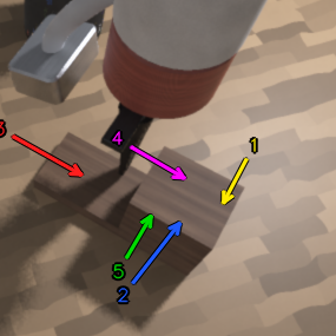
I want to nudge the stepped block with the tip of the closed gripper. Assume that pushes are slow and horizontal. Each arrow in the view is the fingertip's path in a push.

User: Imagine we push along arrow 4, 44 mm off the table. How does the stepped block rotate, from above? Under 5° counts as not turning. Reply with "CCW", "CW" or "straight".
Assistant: CW

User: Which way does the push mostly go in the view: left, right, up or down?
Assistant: right
